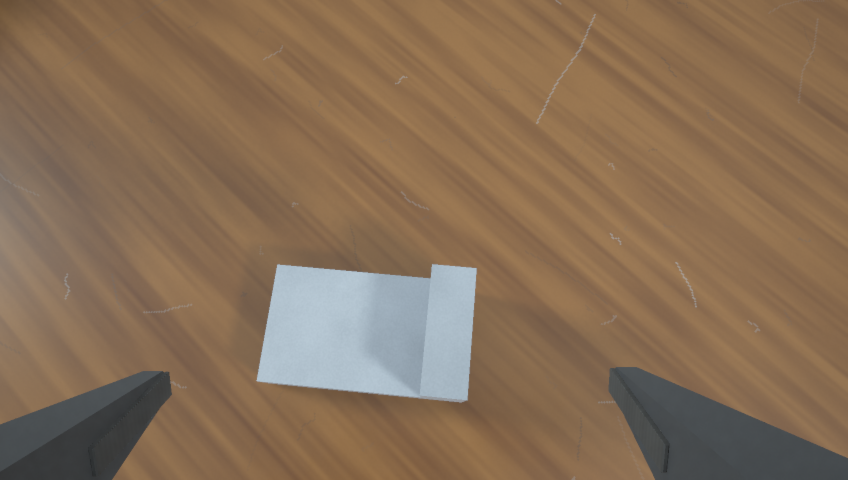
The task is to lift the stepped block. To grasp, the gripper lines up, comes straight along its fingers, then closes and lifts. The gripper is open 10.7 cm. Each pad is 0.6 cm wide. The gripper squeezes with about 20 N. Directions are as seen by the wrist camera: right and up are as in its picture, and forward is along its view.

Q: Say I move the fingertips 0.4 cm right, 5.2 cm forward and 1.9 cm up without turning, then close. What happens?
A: The fingers miss it, and close on air.

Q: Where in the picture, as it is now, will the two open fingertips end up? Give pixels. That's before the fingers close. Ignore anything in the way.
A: [252, 286] and [569, 283]

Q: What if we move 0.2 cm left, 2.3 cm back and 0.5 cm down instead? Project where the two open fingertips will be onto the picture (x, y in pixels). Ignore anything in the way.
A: [112, 435] and [636, 431]

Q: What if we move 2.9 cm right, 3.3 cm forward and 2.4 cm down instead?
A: [315, 434] and [668, 431]

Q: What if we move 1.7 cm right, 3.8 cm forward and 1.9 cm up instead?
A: [279, 292] and [622, 288]

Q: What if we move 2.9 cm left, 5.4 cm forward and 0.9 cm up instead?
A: [157, 315] and [470, 312]
